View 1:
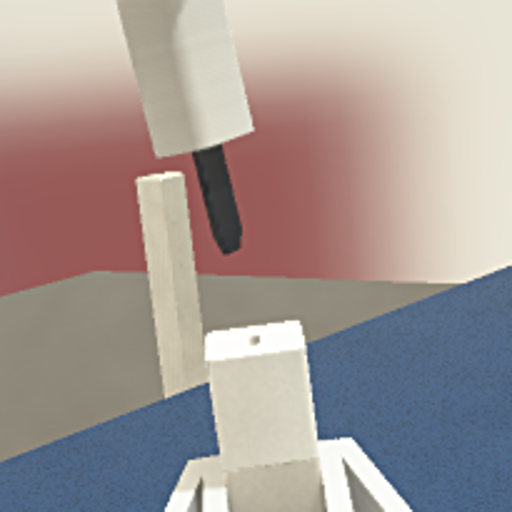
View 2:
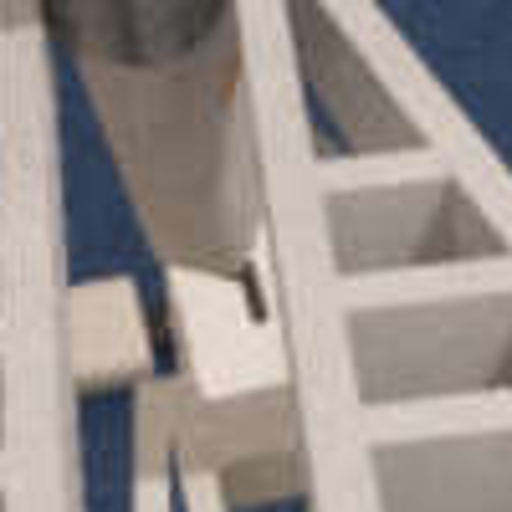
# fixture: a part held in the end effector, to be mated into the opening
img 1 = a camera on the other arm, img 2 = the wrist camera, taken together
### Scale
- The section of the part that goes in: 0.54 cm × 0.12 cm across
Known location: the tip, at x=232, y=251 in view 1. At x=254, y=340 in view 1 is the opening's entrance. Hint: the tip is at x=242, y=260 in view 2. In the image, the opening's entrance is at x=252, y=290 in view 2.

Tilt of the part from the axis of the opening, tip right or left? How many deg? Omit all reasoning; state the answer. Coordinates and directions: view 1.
Right, 6°

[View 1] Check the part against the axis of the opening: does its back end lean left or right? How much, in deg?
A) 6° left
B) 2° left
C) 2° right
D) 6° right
A

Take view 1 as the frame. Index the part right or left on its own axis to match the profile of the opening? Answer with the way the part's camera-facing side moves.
Right

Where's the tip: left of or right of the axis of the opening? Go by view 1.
Left

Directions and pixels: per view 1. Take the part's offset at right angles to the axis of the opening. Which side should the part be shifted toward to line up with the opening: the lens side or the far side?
the far side
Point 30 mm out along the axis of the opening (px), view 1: x=214, y=66
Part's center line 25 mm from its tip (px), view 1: x=174, y=16
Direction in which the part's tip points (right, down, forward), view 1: [0.22, 0.90, 0.37]
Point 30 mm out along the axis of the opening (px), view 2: x=236, y=100
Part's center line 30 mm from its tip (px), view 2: x=176, y=64
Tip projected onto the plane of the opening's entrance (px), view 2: x=247, y=320
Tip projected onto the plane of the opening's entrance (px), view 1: x=246, y=345

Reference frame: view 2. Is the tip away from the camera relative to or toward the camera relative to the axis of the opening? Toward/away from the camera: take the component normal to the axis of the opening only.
Toward

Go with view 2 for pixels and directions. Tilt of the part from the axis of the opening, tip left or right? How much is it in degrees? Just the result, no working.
Right, 6°

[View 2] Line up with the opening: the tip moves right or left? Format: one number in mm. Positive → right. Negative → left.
+0.6

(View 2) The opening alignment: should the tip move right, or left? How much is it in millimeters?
Right, 0.6 mm
